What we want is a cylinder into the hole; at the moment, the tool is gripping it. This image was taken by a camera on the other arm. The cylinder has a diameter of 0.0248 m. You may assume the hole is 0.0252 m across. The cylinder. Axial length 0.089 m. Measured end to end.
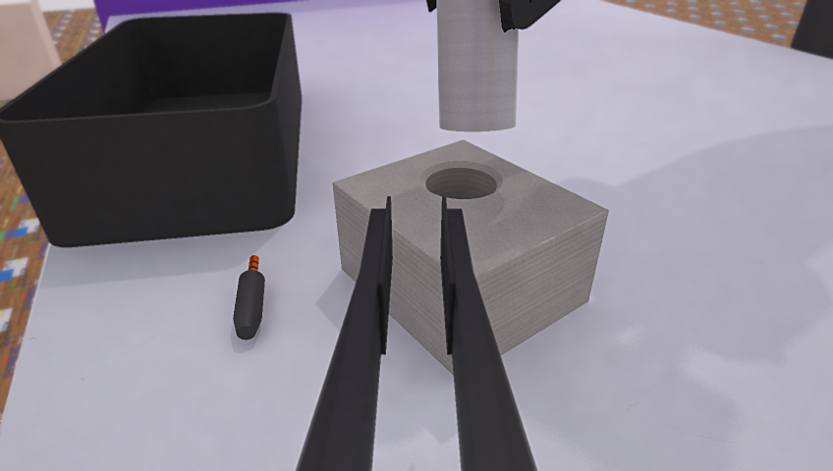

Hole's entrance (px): (461, 178)
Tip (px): (477, 125)
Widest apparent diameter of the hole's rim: 72 px
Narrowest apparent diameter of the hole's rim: 33 px
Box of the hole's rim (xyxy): [425, 163, 497, 196]
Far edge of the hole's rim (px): (462, 163)
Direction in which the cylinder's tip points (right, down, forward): [0.04, 0.94, 0.34]
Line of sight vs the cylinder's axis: 82°
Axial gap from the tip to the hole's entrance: 21.2 mm
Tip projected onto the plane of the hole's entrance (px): (473, 183)
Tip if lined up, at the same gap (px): (463, 121)
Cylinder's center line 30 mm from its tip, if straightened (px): (483, 28)

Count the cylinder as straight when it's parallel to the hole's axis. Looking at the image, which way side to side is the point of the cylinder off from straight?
Right

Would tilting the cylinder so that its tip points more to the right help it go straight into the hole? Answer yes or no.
no

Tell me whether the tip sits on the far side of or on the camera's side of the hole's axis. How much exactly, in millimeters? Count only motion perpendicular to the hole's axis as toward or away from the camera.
Camera's side, 3.4 mm

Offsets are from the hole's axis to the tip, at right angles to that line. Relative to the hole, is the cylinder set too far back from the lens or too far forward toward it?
Too far forward toward the lens, 3.4 mm.

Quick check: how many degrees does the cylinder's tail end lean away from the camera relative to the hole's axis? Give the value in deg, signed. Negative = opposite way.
14

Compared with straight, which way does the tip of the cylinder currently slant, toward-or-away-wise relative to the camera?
Toward the camera
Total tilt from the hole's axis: 14°
